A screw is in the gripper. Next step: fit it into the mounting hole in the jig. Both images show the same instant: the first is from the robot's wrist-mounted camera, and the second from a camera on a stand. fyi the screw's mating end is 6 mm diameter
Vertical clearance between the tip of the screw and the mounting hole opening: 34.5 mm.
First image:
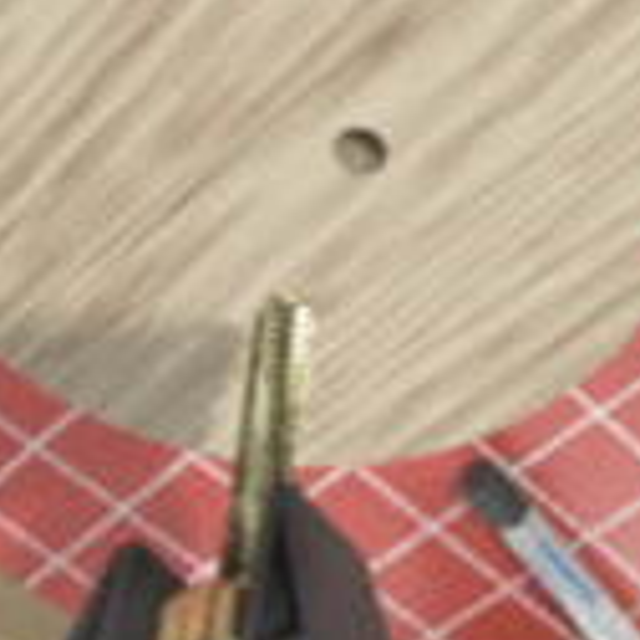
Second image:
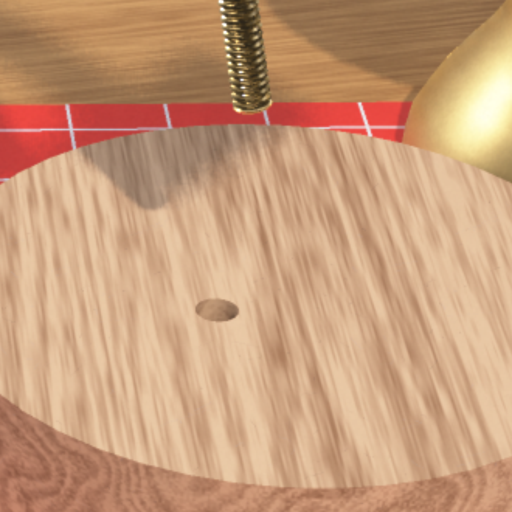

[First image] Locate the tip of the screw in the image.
(284, 311)
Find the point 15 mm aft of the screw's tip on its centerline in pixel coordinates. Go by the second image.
(239, 12)
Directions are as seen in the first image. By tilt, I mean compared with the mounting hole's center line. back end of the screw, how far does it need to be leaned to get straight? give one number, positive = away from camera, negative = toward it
-11°
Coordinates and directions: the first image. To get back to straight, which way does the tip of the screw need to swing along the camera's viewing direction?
Away from the camera
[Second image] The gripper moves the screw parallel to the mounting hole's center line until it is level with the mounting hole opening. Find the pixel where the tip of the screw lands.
(237, 305)
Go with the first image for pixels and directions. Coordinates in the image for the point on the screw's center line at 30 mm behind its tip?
(251, 564)
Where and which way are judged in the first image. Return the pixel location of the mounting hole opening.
(359, 151)
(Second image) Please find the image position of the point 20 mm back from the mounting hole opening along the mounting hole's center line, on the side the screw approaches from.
(225, 196)
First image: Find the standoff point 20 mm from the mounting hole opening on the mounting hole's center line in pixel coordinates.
(336, 245)
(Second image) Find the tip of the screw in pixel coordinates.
(252, 106)
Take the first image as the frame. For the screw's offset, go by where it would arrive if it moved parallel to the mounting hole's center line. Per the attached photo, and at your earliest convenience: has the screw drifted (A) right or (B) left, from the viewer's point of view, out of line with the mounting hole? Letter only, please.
B
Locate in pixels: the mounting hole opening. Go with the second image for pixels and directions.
(217, 310)
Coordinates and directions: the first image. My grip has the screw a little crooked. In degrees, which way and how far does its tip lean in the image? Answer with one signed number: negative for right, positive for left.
6°
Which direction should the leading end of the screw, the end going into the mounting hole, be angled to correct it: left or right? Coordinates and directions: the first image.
right
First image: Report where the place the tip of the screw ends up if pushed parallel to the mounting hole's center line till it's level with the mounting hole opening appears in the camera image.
(332, 140)
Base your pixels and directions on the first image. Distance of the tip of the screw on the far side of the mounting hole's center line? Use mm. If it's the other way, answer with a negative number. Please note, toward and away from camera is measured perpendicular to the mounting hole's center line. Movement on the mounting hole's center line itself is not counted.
-0.5
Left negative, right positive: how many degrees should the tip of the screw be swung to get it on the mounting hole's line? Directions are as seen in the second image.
-11°
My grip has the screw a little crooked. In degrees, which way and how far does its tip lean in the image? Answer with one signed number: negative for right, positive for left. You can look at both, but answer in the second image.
-11°
